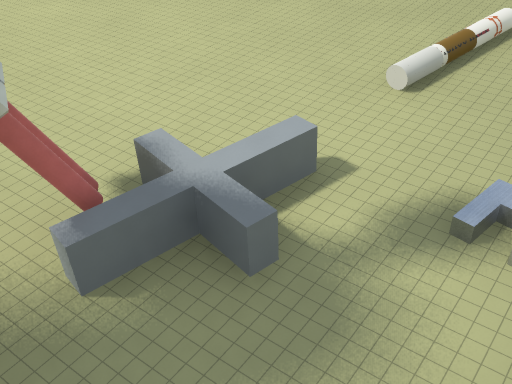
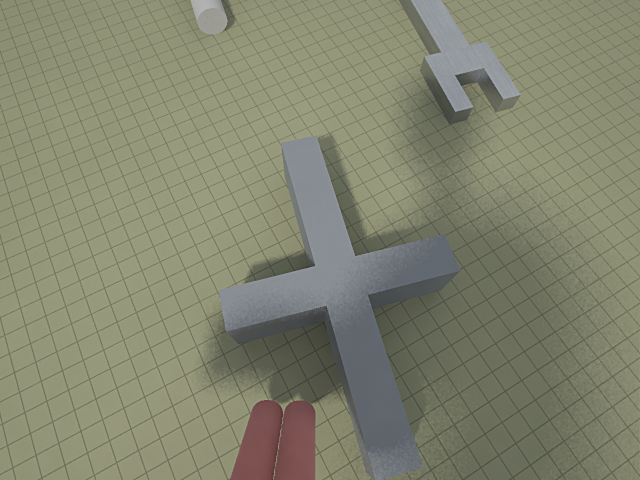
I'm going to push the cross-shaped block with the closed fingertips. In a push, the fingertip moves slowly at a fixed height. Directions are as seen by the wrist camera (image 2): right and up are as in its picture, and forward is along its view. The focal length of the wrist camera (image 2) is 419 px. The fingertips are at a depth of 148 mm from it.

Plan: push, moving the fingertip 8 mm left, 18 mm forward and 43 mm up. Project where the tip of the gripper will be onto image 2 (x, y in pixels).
(266, 284)

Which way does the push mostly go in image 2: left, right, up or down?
up

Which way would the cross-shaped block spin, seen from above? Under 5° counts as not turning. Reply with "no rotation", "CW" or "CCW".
CW
